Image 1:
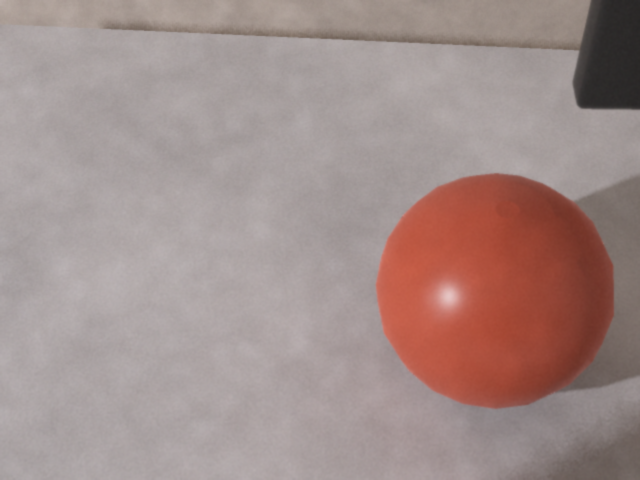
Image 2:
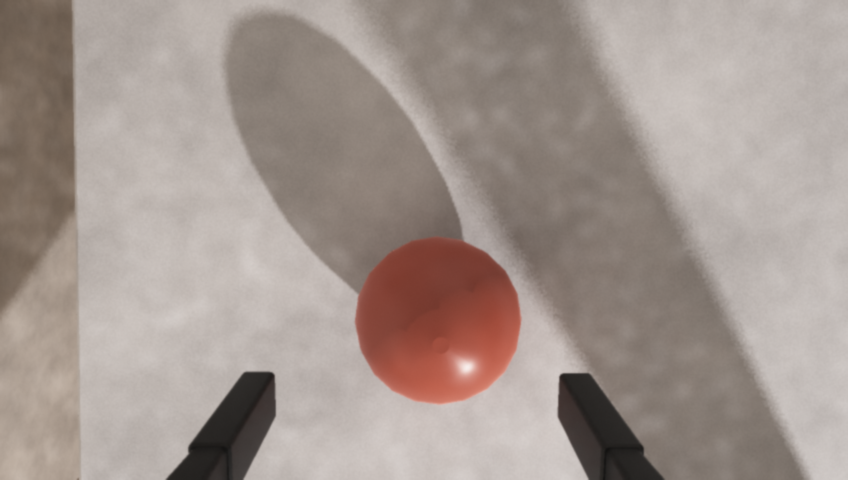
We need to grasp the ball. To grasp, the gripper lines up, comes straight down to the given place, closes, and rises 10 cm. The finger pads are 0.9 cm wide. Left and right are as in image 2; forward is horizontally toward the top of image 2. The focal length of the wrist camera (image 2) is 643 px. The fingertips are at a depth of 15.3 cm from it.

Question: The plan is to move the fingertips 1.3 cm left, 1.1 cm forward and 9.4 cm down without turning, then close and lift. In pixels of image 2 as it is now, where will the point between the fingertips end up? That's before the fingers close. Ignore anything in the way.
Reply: (382, 271)

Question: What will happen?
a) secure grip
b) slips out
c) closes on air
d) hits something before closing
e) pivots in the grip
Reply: d
